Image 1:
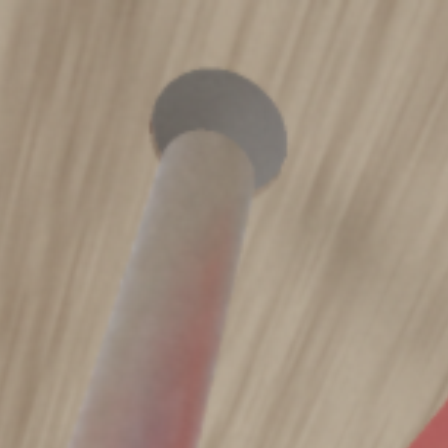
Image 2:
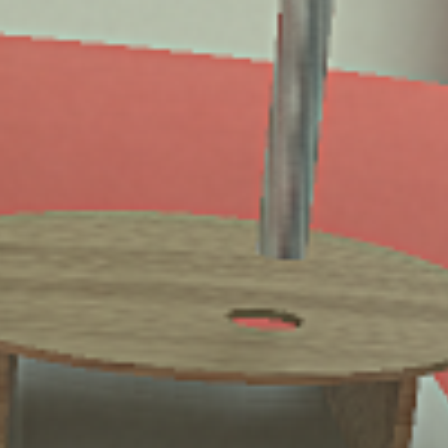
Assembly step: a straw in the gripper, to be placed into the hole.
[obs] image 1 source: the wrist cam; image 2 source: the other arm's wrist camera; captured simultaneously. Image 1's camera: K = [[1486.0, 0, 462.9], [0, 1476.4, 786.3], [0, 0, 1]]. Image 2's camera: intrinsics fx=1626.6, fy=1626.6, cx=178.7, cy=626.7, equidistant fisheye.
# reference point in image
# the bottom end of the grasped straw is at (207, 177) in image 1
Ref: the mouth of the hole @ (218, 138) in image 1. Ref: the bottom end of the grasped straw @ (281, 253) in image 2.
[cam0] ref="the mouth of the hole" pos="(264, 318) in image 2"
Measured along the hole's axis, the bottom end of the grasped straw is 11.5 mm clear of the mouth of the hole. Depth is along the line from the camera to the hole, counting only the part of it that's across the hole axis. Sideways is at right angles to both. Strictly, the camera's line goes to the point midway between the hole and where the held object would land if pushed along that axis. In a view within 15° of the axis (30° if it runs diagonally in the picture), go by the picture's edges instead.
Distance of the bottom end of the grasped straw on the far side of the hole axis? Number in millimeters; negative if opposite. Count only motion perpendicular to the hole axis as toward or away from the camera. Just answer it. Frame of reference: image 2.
+0.4
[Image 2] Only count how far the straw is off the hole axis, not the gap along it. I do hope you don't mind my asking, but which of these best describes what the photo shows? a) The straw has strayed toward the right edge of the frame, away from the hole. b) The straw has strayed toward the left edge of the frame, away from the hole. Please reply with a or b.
a
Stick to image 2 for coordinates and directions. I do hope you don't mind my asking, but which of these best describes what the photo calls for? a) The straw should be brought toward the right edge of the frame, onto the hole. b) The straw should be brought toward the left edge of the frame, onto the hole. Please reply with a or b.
b
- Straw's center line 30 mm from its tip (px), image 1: (159, 355)
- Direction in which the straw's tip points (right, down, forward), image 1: [0.01, -0.74, 0.67]
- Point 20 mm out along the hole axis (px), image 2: (276, 204)
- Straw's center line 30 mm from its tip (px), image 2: (299, 78)
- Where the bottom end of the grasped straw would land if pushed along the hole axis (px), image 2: (274, 319)
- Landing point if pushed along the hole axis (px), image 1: (222, 122)
